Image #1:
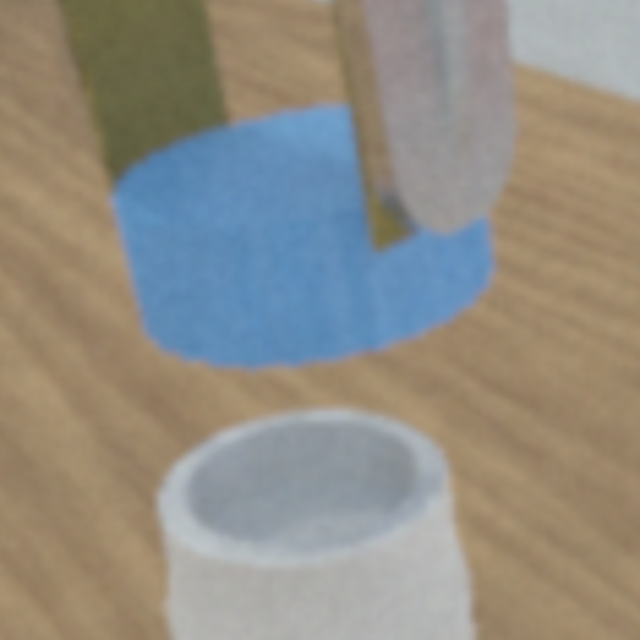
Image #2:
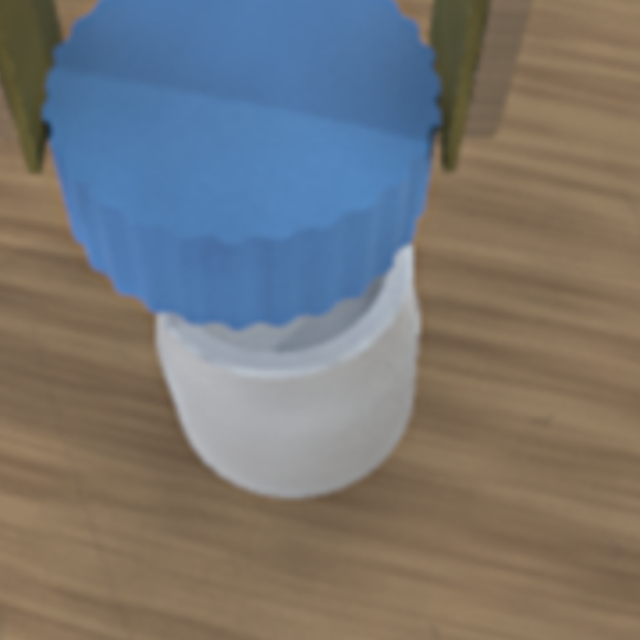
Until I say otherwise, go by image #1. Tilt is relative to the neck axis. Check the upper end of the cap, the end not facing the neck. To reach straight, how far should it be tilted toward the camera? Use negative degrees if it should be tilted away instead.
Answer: 2°
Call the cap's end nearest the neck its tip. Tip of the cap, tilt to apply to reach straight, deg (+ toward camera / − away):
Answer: -2°
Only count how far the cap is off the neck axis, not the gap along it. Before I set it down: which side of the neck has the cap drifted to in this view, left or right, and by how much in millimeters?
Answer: Right, 5.5 millimeters
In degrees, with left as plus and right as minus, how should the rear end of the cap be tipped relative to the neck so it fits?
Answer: -3°
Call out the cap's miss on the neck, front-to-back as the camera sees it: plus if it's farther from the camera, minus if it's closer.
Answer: +1.7 mm
